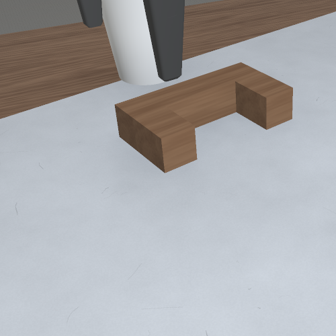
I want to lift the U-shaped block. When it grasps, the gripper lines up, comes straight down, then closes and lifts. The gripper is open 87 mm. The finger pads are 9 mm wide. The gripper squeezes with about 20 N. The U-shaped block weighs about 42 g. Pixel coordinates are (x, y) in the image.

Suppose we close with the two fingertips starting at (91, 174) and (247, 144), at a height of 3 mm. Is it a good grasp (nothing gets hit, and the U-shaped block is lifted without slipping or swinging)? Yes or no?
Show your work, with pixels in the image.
Way in: clear.
The fingers overlap it by 18 mm from their tips.
Width at the pads: 23 mm
Once gripped, the pads press on it about 10° from head-on.
Weight: about 42 g
Center of mass: (202, 109), 45 mm horizontally from the middle of where it's gripped
The pads can hold that.
Answer: Yes
